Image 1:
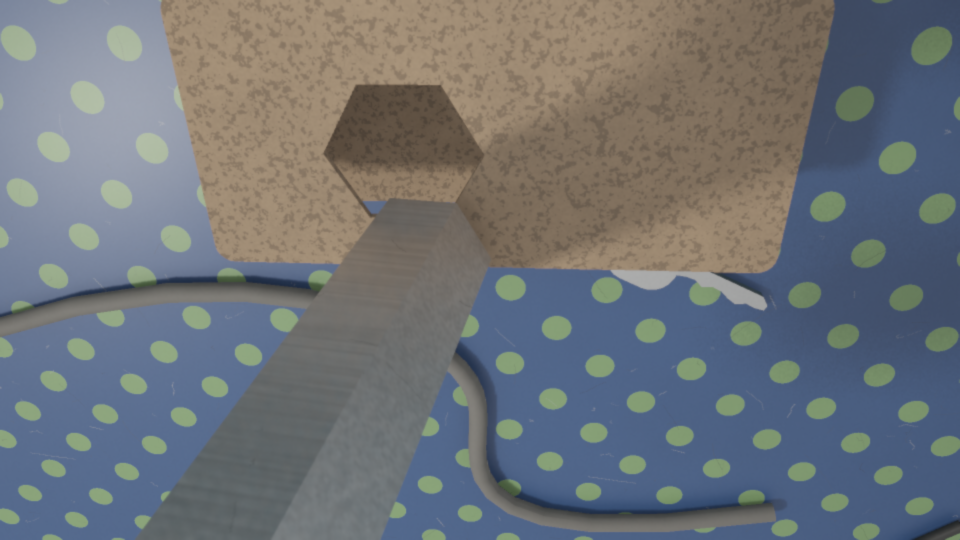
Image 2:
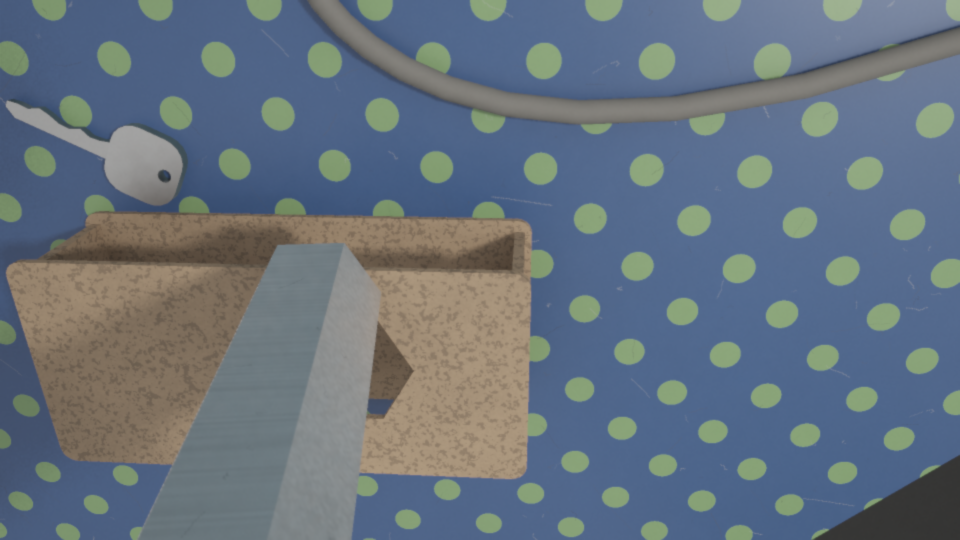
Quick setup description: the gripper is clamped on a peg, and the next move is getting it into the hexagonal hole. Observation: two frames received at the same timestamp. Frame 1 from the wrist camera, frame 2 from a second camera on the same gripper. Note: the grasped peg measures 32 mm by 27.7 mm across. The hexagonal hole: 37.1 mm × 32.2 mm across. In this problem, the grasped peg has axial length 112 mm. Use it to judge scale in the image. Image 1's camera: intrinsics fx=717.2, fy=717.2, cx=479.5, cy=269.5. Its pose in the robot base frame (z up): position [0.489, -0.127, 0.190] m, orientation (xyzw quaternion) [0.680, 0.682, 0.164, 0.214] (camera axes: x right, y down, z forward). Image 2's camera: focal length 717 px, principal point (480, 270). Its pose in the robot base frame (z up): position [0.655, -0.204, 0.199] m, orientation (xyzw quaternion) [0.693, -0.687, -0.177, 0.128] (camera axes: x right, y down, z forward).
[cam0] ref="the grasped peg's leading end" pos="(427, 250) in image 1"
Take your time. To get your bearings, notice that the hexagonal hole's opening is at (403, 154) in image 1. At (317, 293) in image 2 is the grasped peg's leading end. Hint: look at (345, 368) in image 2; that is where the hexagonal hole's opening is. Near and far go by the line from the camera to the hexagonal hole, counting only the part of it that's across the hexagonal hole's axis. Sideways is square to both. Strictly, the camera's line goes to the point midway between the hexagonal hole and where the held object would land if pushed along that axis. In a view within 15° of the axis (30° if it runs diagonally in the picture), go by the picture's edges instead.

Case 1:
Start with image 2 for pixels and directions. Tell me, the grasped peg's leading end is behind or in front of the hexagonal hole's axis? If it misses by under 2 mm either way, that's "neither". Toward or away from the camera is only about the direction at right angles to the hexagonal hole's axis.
in front
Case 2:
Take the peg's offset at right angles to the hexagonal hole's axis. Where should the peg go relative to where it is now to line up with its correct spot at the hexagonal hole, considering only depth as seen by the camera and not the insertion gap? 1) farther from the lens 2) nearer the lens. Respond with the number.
1
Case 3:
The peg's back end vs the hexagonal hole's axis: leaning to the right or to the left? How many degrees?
7 degrees right
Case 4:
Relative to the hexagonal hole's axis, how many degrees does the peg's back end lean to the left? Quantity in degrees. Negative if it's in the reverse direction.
-7
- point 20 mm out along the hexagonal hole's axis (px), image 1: (387, 191)
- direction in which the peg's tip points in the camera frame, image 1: [0.21, -0.50, 0.84]
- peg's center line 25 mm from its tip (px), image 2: (302, 344)
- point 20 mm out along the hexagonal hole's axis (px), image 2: (325, 413)
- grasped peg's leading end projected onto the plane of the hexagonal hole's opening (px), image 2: (319, 289)
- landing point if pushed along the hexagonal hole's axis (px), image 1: (428, 246)
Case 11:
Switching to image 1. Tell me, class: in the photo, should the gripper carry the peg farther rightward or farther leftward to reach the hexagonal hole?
It should carry it farther leftward.
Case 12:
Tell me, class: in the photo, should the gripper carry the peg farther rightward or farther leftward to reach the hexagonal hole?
It should carry it farther leftward.
